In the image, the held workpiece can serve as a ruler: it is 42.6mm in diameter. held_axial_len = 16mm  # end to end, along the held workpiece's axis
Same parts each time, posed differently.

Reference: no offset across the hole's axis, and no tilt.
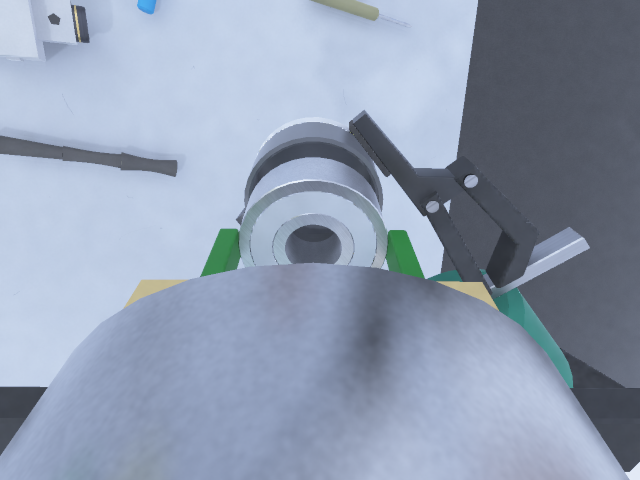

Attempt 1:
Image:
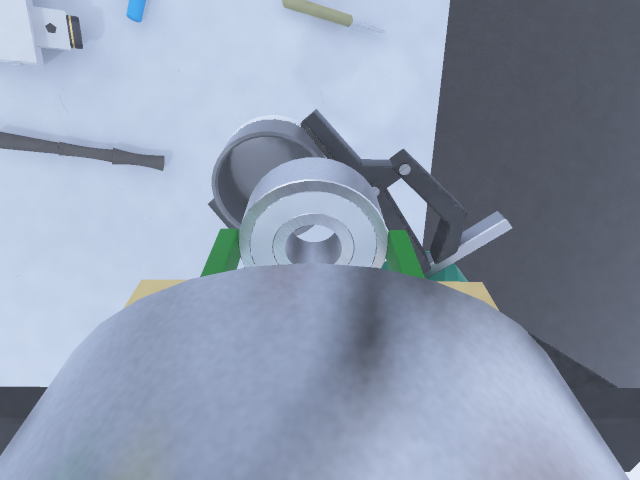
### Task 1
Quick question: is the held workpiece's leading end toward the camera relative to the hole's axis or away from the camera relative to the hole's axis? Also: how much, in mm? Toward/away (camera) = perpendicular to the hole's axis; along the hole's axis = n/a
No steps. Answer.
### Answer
toward, 8 mm
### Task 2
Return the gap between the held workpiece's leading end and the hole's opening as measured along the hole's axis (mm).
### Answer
33 mm

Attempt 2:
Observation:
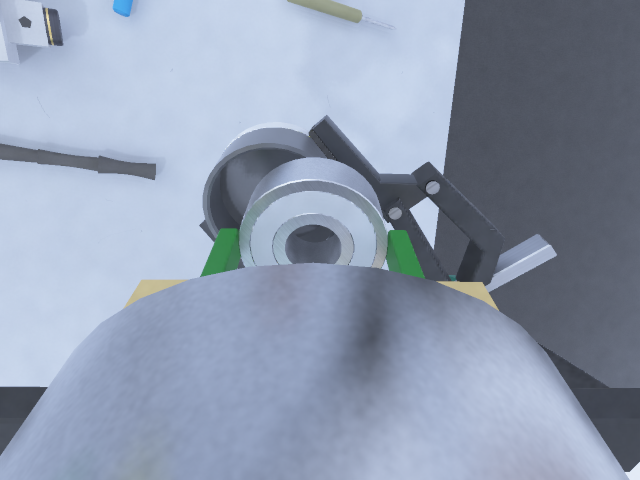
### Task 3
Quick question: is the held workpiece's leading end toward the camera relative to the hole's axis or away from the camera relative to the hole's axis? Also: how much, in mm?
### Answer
toward, 3 mm
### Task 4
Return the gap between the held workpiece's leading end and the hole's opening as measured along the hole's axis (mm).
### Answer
8 mm

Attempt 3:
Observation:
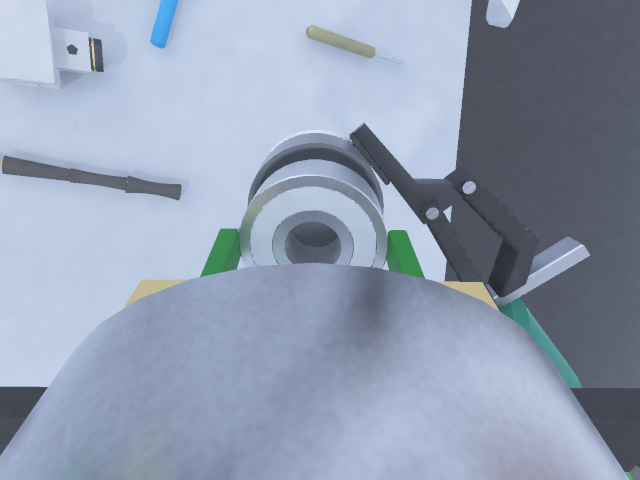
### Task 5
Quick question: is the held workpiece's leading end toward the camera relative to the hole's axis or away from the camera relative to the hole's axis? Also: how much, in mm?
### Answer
0 mm
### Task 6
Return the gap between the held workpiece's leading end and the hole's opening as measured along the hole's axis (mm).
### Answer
12 mm

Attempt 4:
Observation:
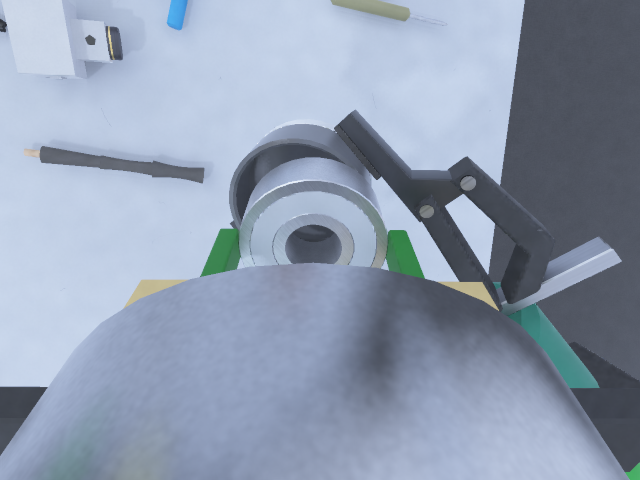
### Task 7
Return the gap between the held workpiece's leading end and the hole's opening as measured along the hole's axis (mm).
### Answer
6 mm

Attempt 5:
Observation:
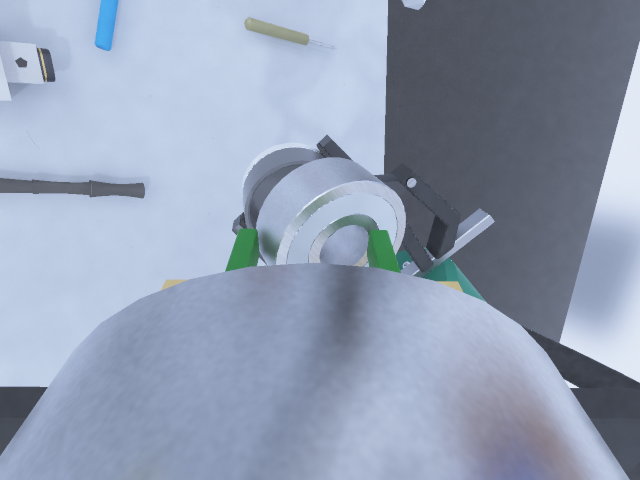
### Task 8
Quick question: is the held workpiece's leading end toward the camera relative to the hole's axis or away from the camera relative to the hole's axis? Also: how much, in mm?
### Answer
toward, 19 mm
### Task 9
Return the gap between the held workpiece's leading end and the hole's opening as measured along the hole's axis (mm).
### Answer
43 mm

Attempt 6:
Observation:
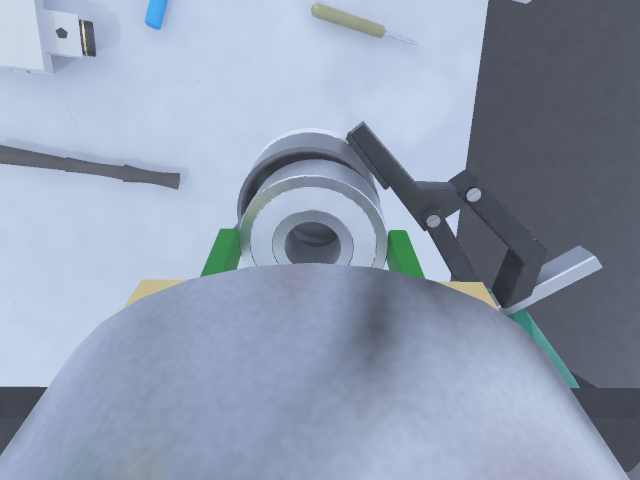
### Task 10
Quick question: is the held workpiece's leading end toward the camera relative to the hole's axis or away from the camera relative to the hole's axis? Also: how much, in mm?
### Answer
0 mm
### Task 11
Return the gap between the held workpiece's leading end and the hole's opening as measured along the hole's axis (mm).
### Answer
4 mm

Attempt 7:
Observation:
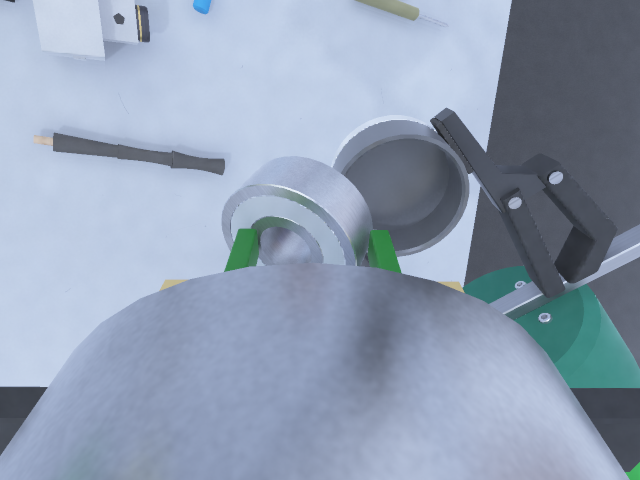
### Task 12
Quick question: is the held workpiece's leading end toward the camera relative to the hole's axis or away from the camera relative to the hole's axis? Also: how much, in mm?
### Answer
toward, 9 mm
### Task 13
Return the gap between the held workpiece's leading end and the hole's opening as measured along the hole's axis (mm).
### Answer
14 mm
